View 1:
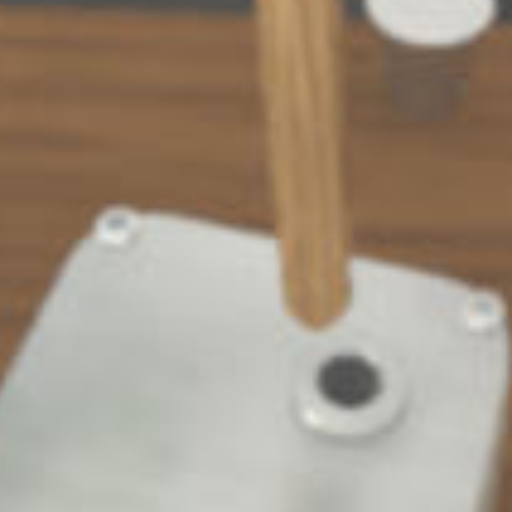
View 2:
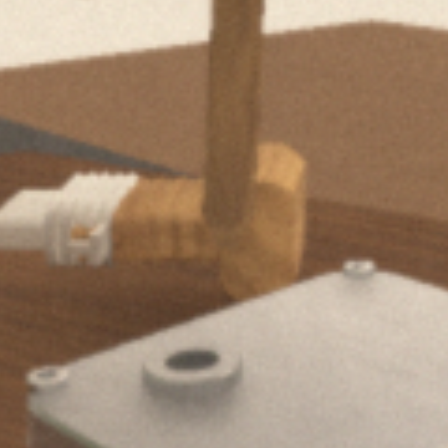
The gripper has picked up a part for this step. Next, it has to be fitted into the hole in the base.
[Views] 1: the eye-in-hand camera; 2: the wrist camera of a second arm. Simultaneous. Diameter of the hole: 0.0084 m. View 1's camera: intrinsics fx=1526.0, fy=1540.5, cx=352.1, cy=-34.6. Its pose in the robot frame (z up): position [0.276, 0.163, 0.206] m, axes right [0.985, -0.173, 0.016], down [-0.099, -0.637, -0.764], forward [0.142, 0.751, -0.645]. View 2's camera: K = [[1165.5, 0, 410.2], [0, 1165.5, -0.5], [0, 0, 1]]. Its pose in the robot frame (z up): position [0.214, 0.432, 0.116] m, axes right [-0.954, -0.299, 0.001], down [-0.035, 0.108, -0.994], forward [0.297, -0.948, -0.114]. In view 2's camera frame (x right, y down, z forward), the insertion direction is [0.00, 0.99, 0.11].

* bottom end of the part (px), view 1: (318, 320)
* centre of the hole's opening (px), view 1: (349, 379)
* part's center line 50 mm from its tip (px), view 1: (300, 18)
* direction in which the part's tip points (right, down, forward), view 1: [0.02, 0.73, 0.68]
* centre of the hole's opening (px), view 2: (191, 359)
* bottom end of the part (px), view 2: (227, 244)
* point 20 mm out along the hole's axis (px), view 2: (189, 234)
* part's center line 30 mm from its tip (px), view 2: (235, 53)
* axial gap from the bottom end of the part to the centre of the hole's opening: 18 mm
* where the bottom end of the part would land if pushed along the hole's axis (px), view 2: (229, 354)
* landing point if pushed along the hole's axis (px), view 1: (318, 408)

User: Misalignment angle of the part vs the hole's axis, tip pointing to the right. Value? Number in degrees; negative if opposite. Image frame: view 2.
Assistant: -3

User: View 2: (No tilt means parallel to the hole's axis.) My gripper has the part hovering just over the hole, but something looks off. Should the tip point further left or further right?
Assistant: Further right.
